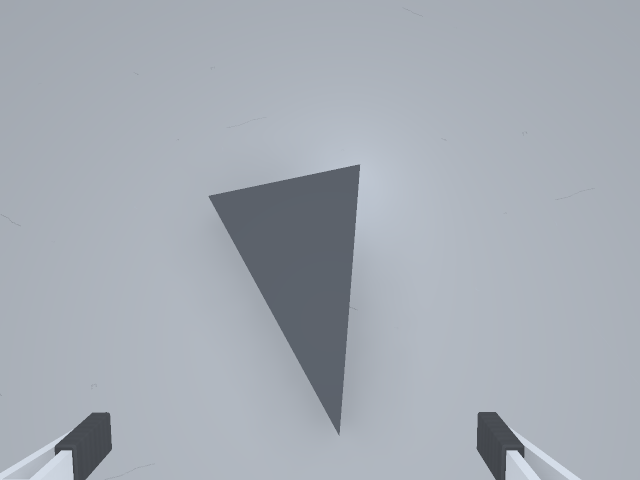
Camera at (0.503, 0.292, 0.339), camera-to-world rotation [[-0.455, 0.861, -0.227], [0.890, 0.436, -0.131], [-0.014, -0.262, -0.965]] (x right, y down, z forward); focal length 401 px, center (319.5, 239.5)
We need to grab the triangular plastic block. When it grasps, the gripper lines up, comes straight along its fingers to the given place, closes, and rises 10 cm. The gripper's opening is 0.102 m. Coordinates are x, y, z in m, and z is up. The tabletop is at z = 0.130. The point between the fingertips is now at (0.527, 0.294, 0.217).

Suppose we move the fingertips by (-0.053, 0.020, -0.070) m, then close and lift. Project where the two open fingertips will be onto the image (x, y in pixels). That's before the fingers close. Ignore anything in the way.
(286, 314) and (502, 313)

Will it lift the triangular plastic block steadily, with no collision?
No.
